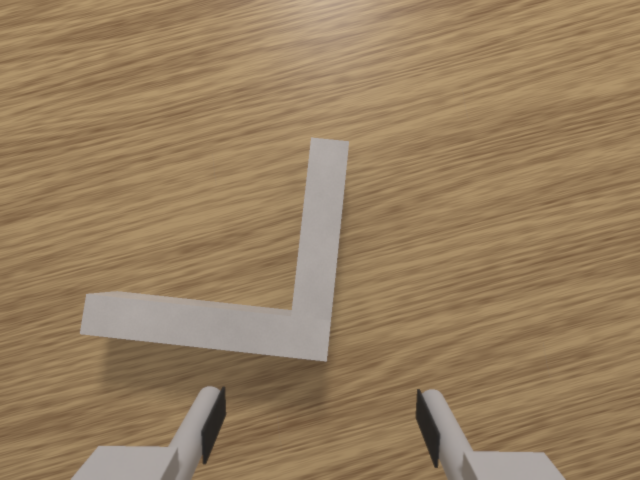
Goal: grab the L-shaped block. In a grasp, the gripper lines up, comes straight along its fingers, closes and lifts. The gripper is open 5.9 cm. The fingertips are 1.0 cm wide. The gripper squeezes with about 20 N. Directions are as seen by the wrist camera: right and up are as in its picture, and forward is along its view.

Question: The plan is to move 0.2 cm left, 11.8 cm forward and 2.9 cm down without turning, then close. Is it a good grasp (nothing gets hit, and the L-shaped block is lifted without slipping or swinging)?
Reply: No.

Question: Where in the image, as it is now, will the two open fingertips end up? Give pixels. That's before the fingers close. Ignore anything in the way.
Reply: [271, 362] and [363, 363]

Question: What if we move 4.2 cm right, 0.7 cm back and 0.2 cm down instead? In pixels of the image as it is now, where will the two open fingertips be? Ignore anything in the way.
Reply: [362, 417] and [566, 420]

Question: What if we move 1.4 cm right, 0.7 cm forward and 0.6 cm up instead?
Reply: [272, 373] and [451, 376]
